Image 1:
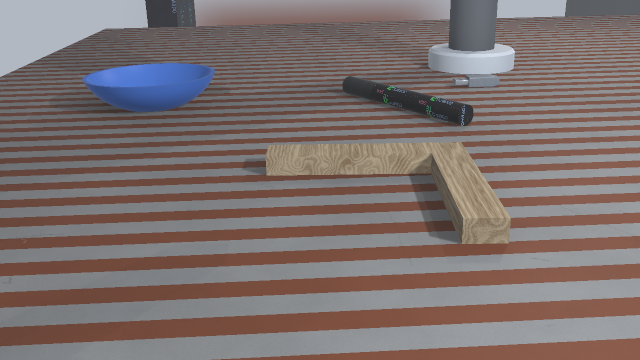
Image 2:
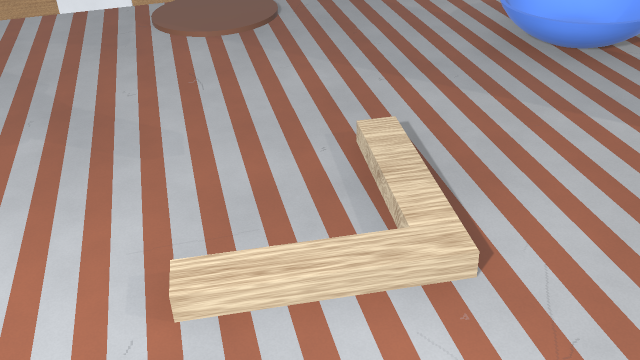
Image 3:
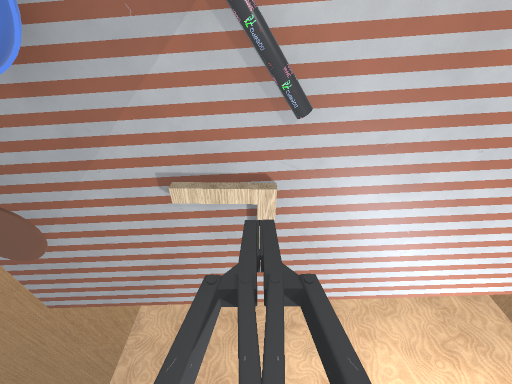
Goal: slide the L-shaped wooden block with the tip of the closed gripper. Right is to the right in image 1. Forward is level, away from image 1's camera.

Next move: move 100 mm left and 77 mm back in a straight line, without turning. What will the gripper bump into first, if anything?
Nothing
